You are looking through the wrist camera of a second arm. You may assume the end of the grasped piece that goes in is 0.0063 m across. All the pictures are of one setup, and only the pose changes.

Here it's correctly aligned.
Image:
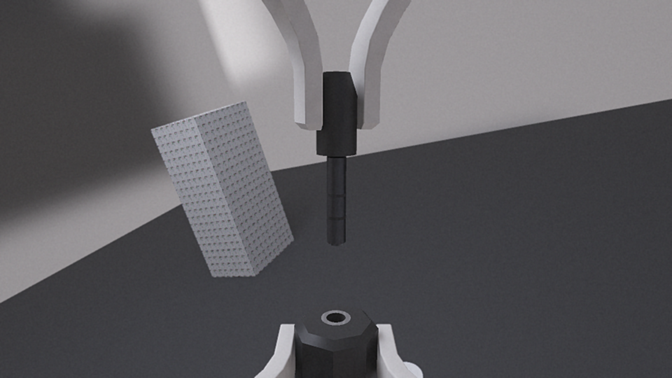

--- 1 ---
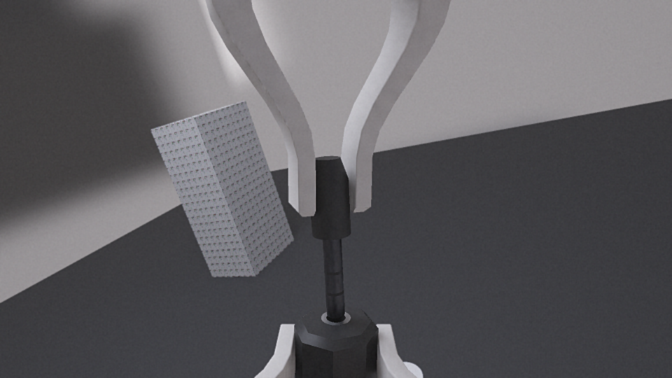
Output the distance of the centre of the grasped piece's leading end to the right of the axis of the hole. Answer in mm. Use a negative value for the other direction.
0.0
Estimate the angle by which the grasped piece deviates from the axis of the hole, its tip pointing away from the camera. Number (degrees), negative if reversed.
1
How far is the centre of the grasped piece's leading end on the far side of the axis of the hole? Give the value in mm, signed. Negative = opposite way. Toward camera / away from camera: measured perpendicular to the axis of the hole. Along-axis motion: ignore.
-0.1
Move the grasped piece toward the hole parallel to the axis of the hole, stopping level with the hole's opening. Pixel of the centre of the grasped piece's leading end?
[336, 317]
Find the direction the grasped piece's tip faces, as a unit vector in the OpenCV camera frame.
[0.05, 0.97, 0.22]

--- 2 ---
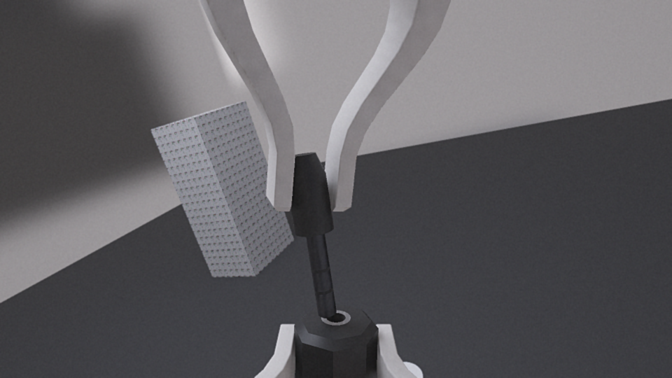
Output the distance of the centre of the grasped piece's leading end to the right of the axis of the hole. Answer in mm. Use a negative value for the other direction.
-2.8
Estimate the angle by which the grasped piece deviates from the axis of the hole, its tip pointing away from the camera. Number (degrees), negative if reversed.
-2
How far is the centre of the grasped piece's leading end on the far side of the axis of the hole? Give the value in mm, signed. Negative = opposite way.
-2.5
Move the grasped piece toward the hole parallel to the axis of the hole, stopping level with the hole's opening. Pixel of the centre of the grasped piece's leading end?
[327, 321]
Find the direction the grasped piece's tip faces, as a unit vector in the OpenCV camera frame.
[0.14, 0.97, 0.18]

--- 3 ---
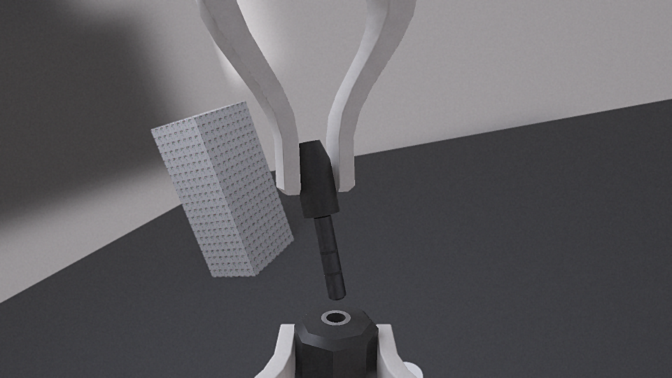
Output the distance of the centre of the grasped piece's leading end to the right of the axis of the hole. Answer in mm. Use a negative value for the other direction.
0.7
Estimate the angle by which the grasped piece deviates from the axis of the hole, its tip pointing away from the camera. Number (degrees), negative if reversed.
-8
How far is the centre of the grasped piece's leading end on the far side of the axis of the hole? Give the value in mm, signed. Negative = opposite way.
2.3
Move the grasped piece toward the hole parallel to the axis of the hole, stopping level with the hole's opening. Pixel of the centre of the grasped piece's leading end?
[337, 314]
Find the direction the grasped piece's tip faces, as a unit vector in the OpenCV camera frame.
[0.19, 0.98, 0.06]

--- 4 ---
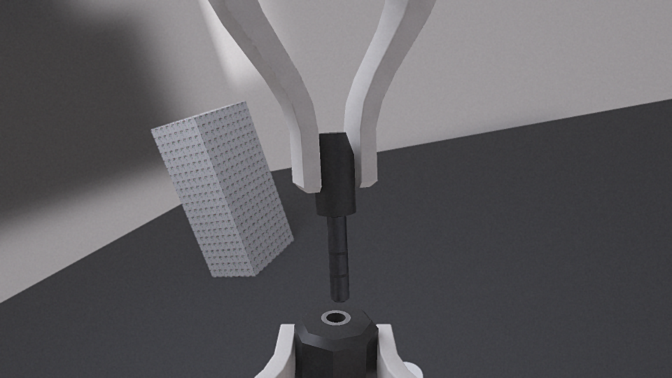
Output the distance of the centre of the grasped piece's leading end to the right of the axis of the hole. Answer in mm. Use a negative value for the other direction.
1.4
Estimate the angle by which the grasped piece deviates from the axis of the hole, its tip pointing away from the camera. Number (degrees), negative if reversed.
-2
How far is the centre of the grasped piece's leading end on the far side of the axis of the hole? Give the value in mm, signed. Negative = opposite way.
-4.0
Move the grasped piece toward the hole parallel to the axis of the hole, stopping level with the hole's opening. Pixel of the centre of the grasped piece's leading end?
[340, 323]
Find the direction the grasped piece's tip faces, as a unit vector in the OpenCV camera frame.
[0.05, 0.98, 0.18]

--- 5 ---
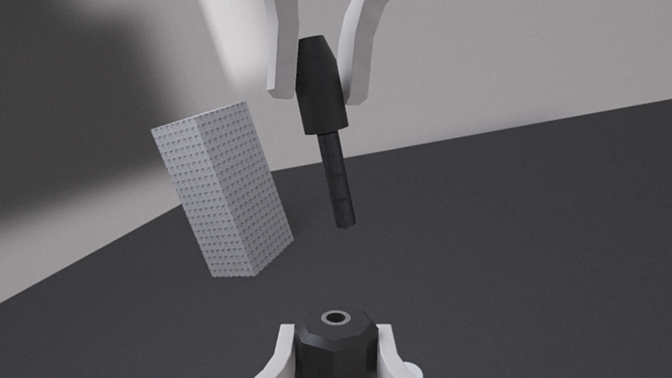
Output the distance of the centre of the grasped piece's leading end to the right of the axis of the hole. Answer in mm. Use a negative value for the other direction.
3.2
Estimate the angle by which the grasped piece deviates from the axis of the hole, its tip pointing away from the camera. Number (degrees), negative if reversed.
4
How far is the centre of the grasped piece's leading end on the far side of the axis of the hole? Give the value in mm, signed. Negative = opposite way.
-9.7
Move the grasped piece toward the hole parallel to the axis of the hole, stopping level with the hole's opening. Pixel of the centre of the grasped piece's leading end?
[345, 333]
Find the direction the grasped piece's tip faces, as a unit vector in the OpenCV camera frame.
[0.19, 0.94, 0.26]
